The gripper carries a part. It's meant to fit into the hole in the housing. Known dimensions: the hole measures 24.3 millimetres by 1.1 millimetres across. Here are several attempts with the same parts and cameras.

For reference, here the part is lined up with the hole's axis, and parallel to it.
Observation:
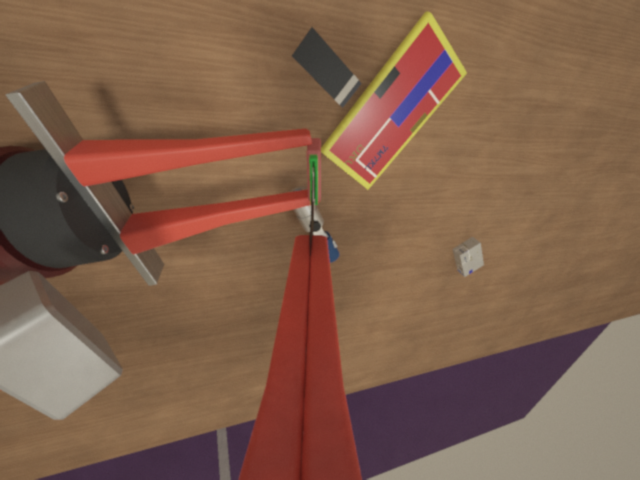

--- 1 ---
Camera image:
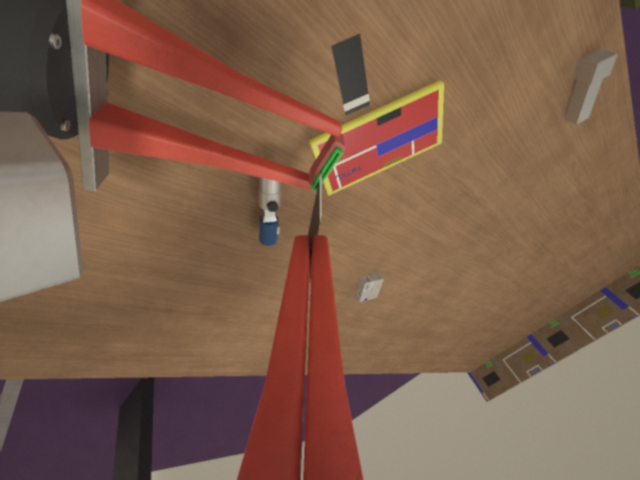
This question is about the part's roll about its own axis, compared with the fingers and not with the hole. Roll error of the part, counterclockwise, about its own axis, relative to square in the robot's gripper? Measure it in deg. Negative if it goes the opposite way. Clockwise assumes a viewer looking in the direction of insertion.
-0.2

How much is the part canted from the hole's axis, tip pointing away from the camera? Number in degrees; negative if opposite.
5.1

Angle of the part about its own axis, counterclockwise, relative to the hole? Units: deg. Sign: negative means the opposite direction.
30.4

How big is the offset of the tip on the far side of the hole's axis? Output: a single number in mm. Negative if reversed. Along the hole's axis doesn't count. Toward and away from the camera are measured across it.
5.0

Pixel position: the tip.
(321, 191)

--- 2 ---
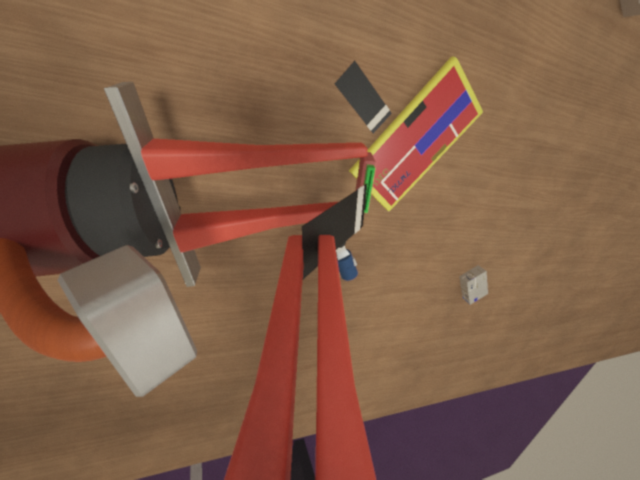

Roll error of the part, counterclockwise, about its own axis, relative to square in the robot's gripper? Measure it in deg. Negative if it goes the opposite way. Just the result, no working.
-1.5

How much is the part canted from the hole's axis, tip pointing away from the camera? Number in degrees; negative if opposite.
16.3

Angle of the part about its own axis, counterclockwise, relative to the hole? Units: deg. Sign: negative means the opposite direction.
3.9

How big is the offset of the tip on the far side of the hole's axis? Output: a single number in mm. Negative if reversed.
-1.3

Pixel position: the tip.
(364, 205)

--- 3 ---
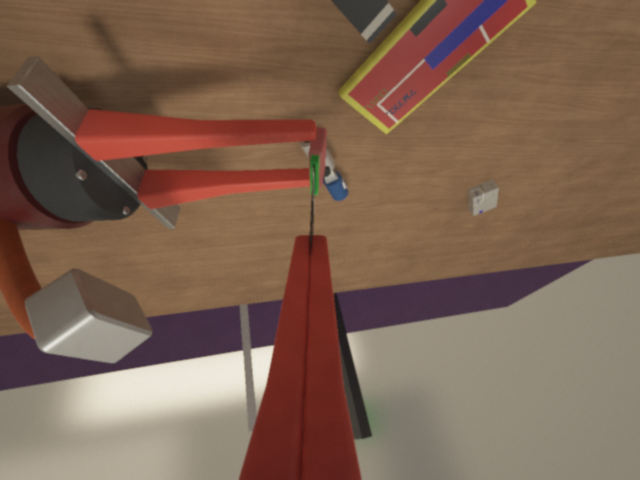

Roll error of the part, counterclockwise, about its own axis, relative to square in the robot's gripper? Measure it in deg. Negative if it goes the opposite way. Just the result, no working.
0.0

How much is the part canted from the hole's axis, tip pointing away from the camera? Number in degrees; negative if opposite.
23.7

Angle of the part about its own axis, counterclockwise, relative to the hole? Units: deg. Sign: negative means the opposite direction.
2.7

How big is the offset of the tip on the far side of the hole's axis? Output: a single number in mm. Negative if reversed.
-2.3

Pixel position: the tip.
(313, 184)

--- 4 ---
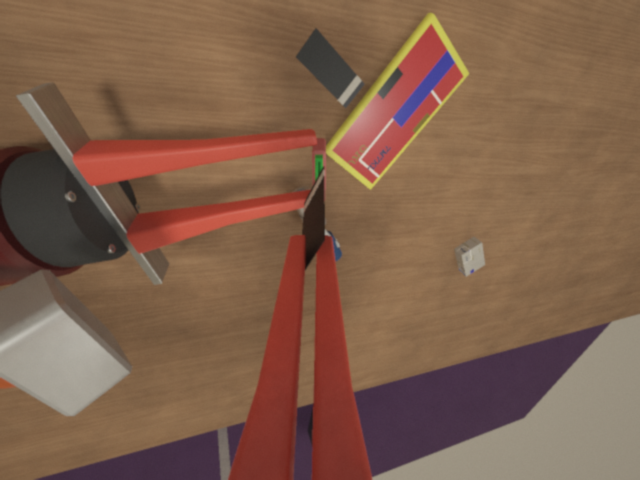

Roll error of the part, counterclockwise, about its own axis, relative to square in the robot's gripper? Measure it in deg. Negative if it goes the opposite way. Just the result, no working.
-25.8

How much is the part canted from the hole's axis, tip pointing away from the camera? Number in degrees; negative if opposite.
0.0

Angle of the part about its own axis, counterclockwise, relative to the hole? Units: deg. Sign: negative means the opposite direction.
-25.8

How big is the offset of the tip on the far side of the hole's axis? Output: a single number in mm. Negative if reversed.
-0.7

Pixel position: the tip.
(313, 184)

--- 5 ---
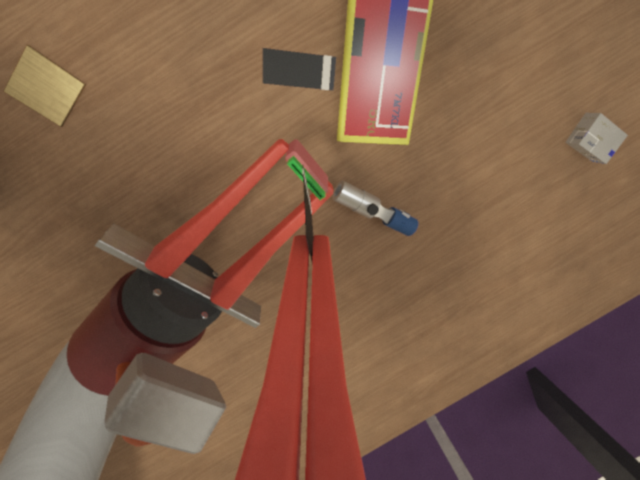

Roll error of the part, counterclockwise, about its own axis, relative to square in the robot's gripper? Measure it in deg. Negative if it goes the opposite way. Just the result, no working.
8.4

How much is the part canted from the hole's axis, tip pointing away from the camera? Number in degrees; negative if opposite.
0.6

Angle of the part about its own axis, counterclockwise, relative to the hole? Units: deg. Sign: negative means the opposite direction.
-28.6

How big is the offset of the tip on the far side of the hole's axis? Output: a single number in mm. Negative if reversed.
0.2

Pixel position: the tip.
(306, 185)

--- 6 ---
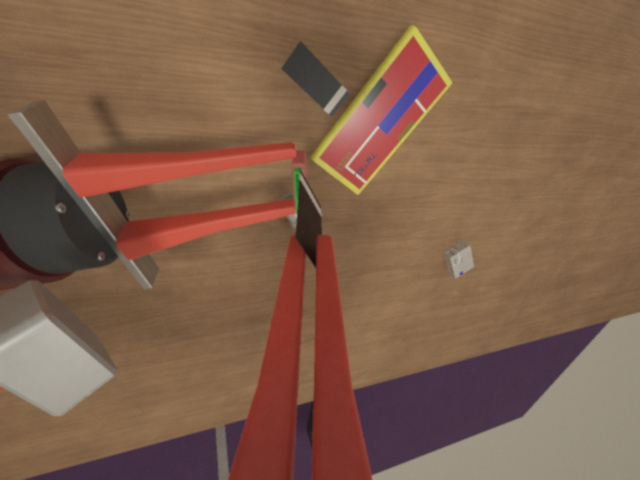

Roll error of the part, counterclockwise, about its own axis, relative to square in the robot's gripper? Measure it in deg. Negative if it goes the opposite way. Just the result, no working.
25.1

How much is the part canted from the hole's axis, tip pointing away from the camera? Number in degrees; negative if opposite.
3.2

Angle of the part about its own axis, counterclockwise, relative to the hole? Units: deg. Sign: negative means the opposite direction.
25.0

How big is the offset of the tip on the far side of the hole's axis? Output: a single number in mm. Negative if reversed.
-7.7

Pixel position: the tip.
(310, 188)

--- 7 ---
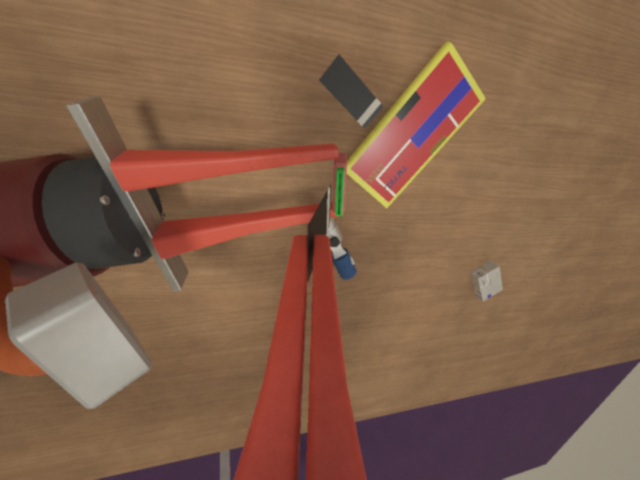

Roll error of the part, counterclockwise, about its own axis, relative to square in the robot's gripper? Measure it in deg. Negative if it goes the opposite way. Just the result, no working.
-1.3

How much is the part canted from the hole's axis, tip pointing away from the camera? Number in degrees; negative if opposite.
10.7

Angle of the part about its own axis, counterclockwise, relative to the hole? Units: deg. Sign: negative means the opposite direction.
0.0

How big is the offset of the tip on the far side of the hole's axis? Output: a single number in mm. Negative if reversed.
4.4

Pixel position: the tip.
(329, 206)
